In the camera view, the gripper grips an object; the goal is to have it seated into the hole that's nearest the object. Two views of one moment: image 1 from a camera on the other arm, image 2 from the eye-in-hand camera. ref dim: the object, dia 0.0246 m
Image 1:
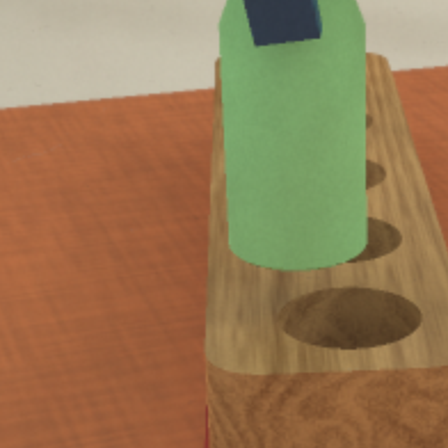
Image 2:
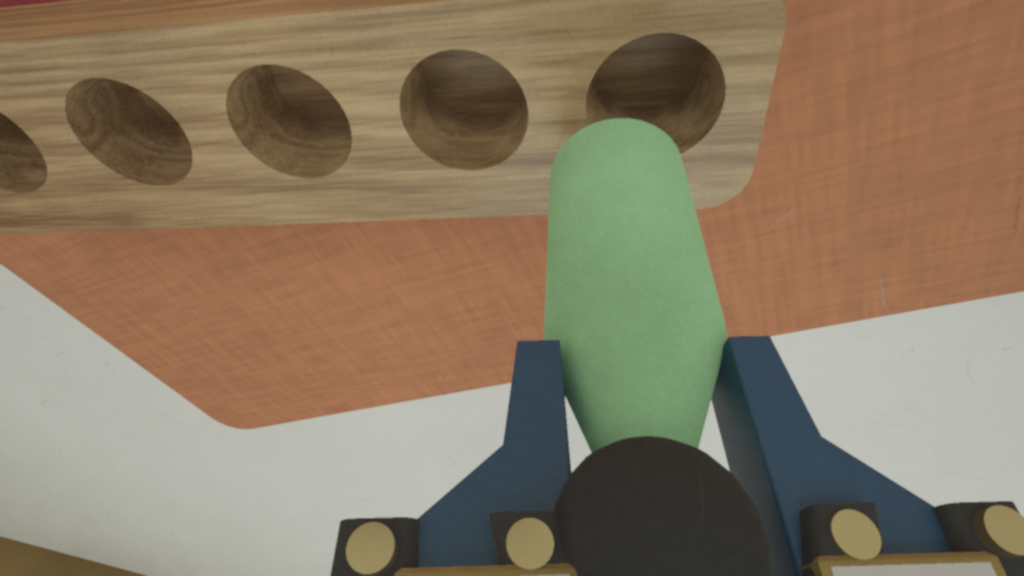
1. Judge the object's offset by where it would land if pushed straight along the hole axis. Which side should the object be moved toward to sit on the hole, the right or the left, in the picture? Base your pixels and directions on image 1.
right

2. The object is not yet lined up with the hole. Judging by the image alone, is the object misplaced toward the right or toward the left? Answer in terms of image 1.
Toward the left

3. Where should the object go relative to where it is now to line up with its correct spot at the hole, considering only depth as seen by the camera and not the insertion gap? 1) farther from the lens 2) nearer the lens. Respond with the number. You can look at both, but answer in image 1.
2

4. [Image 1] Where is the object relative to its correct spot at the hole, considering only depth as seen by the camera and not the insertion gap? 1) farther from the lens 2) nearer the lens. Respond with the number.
1
